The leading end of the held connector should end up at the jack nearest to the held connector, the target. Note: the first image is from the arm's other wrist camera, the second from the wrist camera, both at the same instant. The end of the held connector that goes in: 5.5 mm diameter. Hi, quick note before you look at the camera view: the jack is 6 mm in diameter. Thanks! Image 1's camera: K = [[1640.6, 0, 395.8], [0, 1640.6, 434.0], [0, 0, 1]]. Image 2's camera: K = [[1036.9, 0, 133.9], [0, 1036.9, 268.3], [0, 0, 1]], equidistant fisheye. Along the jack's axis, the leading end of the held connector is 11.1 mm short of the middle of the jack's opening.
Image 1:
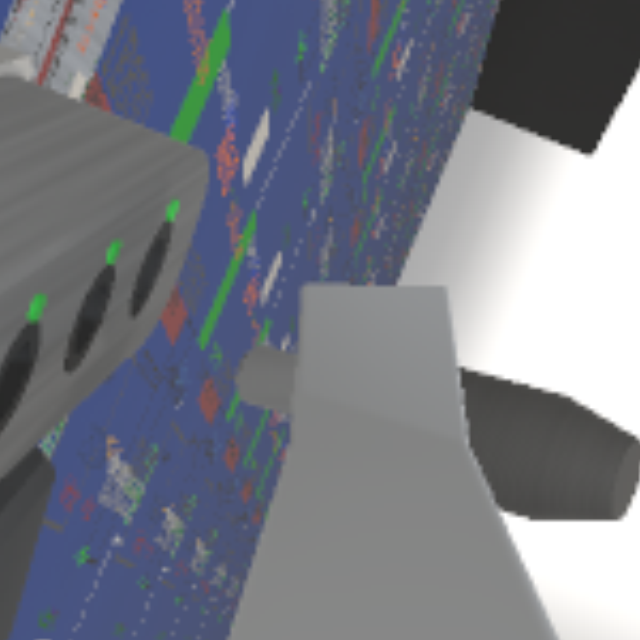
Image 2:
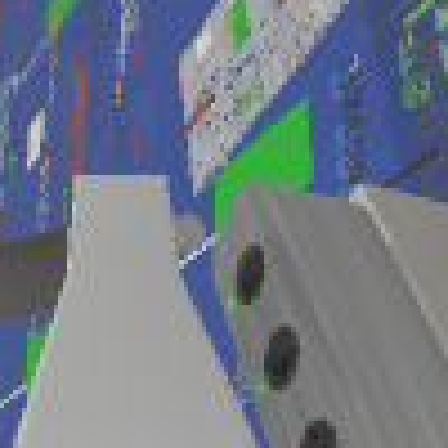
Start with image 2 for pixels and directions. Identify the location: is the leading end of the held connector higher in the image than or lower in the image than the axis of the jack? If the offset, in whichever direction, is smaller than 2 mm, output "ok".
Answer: Higher

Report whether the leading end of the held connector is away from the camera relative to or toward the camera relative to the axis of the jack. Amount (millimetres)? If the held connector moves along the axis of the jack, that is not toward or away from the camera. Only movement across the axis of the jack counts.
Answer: 3.0 mm toward

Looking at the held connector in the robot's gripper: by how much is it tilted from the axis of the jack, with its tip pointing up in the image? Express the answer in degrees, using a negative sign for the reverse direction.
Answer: 22

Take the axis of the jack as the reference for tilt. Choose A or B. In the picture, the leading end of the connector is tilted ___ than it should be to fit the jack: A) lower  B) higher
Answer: B

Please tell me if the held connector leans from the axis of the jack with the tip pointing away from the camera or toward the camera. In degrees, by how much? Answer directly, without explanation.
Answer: 9 degrees away

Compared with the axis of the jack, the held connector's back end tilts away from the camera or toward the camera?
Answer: Toward
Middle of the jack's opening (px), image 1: (150, 269)
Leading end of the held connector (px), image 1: (247, 371)
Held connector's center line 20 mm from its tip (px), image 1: (443, 427)
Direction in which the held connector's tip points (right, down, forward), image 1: [-0.88, -0.26, 0.40]
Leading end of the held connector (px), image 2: (198, 230)
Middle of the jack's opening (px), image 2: (249, 275)
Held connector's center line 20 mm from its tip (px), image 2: (75, 263)
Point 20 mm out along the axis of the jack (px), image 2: (128, 253)
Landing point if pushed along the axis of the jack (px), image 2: (265, 243)
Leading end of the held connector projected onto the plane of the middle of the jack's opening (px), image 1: (133, 325)

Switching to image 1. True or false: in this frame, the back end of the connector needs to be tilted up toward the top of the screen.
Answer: False

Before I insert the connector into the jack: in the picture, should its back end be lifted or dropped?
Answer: Dropped
